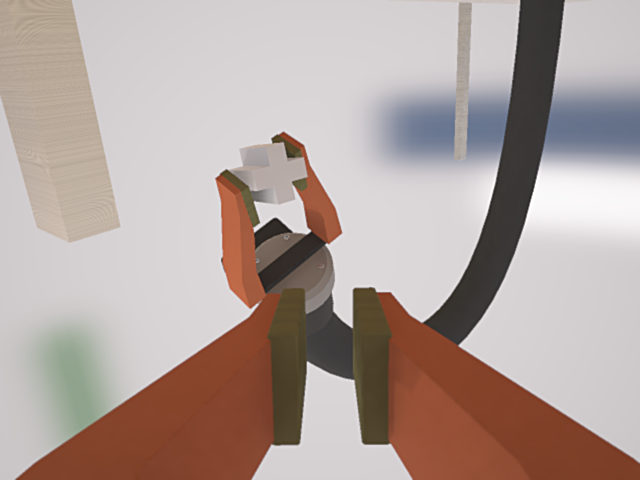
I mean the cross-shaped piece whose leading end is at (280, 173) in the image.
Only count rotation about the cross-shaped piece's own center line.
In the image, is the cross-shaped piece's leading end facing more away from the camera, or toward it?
toward

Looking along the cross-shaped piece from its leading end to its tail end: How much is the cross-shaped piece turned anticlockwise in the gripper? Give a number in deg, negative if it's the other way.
-19
